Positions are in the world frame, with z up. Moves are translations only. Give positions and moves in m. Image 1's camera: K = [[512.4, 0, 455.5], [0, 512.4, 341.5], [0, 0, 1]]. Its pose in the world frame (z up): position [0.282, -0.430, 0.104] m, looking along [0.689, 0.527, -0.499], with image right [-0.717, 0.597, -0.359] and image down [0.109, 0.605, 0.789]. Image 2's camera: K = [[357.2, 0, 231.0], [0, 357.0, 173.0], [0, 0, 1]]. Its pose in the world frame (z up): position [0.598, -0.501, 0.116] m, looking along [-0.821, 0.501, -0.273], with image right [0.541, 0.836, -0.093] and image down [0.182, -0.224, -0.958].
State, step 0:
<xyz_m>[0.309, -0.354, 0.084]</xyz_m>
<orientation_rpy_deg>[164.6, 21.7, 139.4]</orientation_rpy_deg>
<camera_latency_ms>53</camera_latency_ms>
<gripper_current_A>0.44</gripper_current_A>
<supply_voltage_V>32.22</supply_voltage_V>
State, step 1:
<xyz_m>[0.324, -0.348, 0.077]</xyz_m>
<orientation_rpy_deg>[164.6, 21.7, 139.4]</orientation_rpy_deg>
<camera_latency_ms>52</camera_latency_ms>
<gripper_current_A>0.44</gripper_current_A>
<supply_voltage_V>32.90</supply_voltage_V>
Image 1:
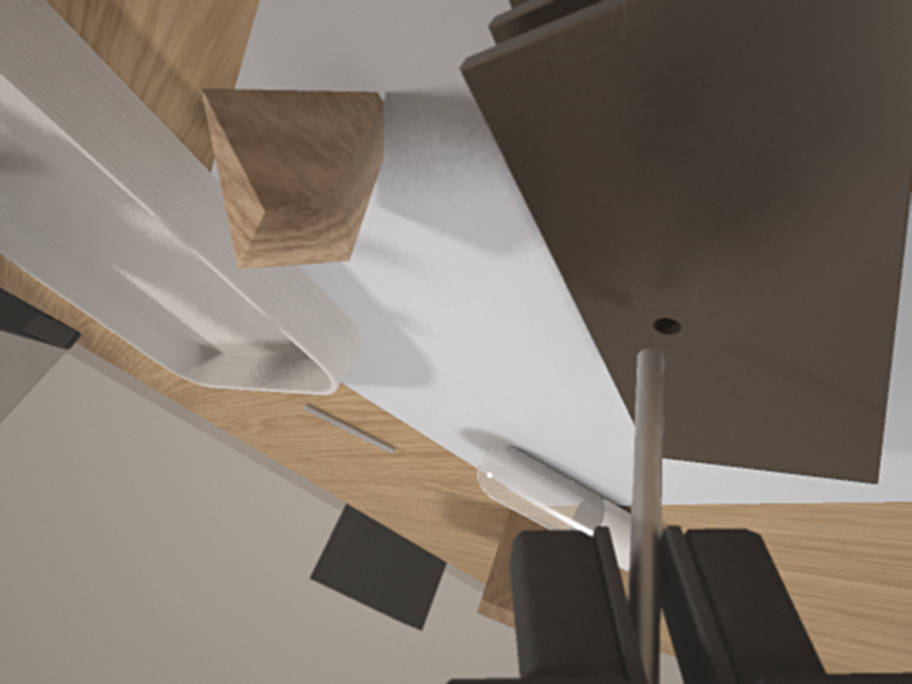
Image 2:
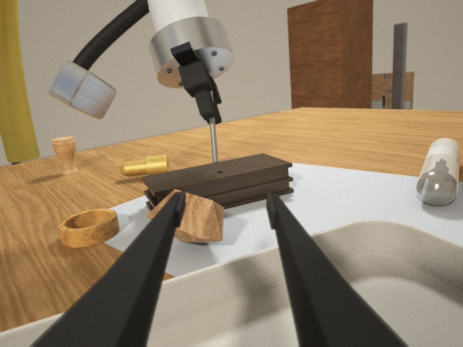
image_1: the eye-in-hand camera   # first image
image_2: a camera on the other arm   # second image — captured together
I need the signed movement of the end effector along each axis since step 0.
[0.015, 0.006, -0.007]

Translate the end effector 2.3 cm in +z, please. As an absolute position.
[0.324, -0.348, 0.100]
